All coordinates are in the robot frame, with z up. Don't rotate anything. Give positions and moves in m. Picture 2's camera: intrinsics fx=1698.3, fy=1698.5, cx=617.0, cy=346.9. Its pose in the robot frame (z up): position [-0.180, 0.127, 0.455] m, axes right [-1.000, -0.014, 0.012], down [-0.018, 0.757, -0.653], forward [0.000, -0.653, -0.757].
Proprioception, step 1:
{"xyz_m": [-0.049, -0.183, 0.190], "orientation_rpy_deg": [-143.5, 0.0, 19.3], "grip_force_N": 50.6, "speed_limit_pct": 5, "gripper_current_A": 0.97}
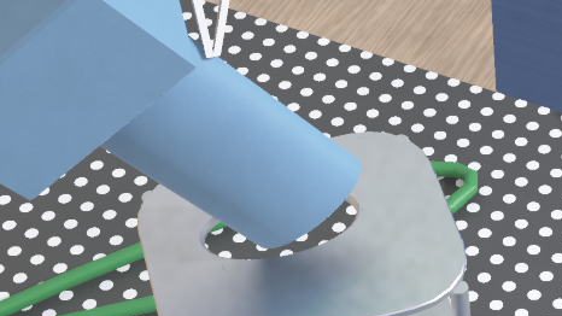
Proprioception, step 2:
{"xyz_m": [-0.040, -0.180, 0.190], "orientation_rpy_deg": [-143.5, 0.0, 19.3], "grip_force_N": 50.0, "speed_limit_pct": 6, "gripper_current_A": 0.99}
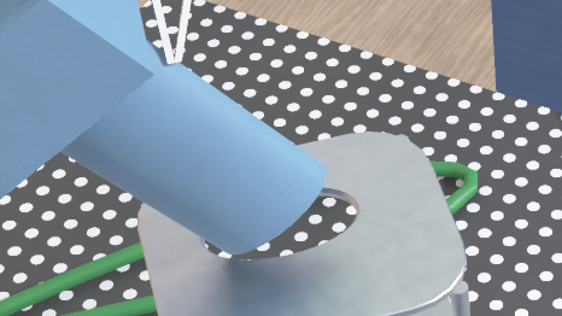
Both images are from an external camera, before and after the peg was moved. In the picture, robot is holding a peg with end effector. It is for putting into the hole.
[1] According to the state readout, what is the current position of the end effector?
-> [-0.040, -0.180, 0.190]
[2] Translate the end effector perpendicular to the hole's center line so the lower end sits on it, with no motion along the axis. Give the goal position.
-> [-0.038, -0.187, 0.190]
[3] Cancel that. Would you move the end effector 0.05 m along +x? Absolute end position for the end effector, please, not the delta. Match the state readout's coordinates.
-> [0.010, -0.180, 0.190]
